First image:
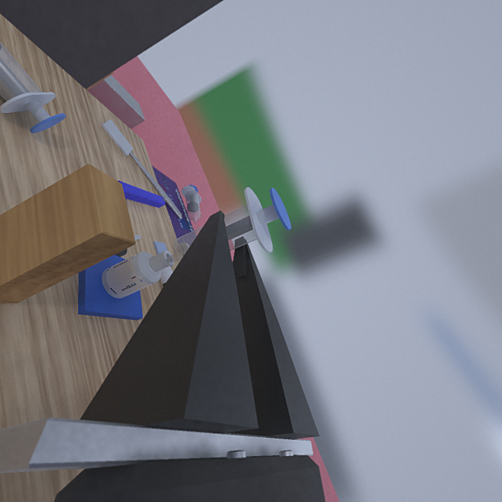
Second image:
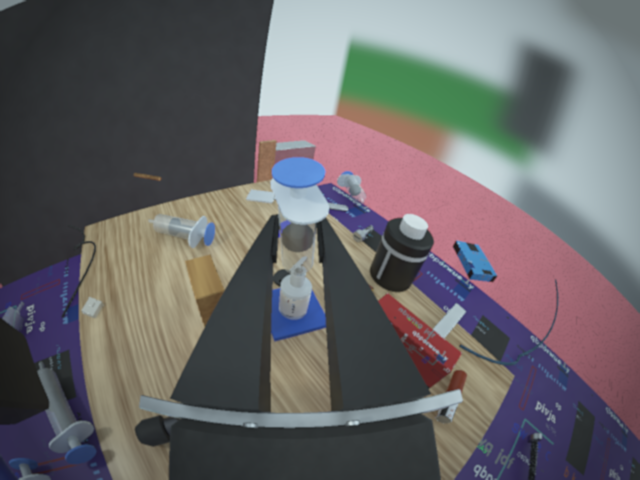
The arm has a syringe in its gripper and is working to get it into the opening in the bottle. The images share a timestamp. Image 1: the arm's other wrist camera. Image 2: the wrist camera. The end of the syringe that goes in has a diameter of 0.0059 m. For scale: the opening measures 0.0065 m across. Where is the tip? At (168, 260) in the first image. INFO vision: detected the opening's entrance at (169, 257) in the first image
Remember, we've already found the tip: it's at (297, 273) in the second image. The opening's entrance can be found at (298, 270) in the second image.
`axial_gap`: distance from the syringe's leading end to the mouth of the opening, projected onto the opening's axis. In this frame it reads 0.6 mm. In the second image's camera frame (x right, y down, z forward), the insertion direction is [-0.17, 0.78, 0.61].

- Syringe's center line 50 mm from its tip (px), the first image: (225, 234)
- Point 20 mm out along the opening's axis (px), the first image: (192, 246)
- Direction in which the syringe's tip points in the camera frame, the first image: [-0.87, 0.36, 0.34]
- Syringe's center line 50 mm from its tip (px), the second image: (297, 227)
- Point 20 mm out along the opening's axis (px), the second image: (301, 251)
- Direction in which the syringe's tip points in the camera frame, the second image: [-0.07, 0.67, 0.74]
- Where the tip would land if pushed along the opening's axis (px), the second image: (297, 274)
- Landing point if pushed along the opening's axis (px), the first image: (168, 260)
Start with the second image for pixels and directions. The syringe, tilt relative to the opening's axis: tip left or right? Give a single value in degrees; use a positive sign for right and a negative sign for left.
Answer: 5
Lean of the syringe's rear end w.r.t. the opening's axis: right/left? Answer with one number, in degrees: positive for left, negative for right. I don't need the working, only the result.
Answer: 5
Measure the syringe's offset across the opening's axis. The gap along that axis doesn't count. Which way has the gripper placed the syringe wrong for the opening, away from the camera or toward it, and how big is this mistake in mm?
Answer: Toward the camera, 4.1 mm.
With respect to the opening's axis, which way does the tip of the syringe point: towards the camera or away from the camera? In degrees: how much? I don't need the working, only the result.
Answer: Away, 10 deg
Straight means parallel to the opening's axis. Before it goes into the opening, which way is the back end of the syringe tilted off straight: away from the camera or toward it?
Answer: The back end is tilted 10° toward the camera.
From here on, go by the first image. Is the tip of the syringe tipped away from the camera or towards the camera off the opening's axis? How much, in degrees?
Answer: Away, 11 deg
